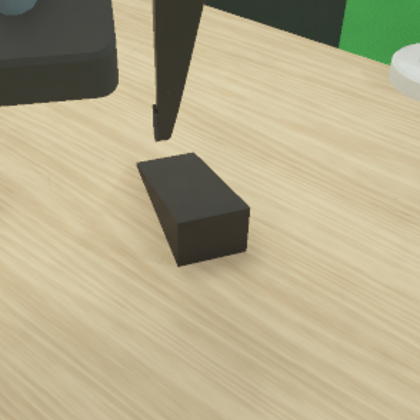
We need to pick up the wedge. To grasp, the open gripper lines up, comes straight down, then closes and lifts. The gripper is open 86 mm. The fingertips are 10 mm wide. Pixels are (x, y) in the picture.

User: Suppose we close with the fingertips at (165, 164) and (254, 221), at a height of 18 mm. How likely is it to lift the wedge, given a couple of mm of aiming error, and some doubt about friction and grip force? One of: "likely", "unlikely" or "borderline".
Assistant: unlikely
